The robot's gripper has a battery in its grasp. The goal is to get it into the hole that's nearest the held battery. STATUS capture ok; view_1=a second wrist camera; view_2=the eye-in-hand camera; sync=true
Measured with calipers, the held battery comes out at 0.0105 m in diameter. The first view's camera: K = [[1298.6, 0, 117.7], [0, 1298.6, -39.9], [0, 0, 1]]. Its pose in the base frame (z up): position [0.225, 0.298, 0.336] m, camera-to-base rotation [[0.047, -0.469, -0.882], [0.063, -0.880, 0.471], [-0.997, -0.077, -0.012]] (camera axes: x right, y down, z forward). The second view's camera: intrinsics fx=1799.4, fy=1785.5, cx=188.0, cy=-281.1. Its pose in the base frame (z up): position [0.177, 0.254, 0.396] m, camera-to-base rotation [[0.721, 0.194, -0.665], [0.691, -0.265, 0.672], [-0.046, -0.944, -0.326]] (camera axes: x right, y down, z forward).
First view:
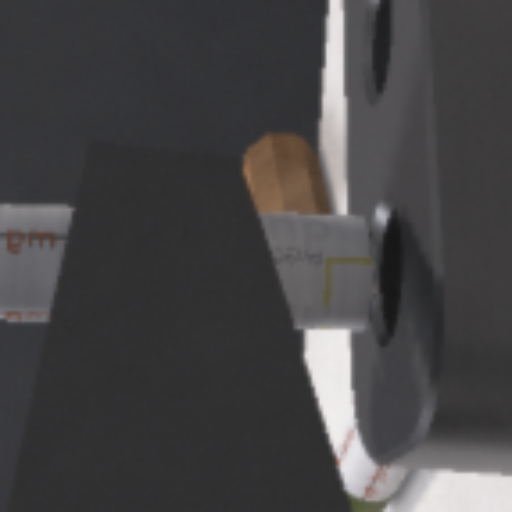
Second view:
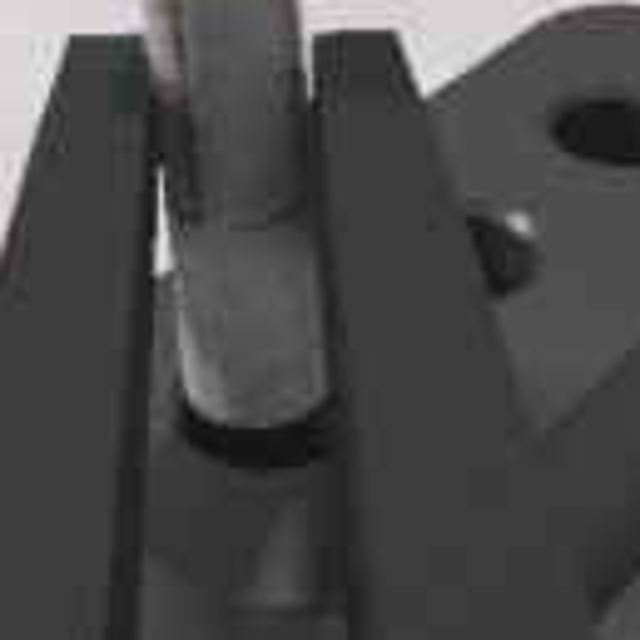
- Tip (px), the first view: [365, 272]
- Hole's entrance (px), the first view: [384, 270]
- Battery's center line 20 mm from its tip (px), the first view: [152, 266]
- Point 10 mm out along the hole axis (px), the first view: [278, 262]
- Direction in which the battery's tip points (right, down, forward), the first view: [1.00, 0.03, 0.00]
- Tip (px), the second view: [258, 381]
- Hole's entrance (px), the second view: [266, 401]
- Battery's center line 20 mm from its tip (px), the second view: [234, 141]
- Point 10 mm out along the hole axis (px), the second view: [261, 285]
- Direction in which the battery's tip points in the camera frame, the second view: [0.09, 0.94, 0.33]
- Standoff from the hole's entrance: 1.7 mm
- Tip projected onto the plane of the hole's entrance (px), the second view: [259, 400]
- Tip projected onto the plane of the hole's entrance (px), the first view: [383, 274]
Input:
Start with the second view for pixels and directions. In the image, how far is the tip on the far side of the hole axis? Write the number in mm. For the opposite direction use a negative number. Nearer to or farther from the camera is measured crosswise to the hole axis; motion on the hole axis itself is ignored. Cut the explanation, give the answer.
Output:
0.2
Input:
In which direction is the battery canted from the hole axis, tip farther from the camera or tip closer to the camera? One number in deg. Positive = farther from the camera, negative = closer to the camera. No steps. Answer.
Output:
0
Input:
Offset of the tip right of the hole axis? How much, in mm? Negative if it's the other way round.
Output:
-0.5
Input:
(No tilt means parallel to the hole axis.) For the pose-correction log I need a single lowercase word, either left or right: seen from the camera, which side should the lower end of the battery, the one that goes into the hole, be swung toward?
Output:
left
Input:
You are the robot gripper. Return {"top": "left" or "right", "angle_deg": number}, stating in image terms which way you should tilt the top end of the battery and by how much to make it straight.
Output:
{"top": "right", "angle_deg": 3}
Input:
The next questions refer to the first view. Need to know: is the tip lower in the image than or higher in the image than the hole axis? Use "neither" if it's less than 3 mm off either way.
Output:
neither
